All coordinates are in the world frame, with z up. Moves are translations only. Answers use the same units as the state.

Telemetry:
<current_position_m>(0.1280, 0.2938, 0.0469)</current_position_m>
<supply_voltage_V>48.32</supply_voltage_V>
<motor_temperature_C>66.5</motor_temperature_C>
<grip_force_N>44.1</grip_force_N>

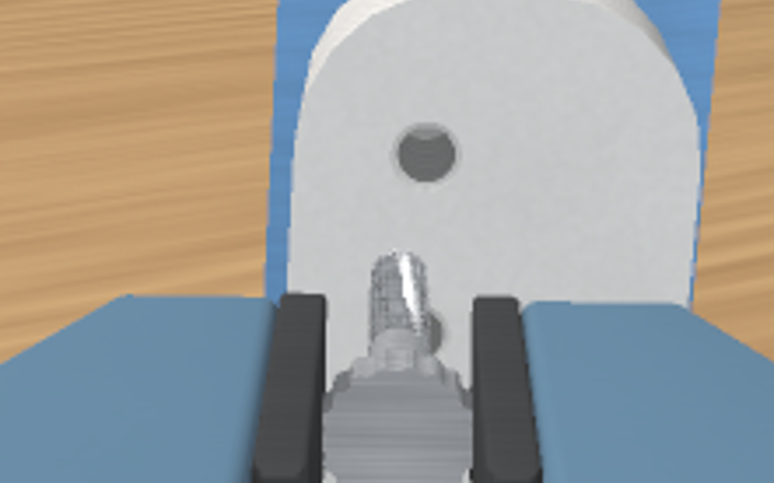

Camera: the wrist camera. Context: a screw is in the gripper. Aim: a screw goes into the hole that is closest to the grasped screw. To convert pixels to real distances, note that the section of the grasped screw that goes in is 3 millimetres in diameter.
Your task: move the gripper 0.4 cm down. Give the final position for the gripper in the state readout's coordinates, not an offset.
(0.1280, 0.2938, 0.0429)
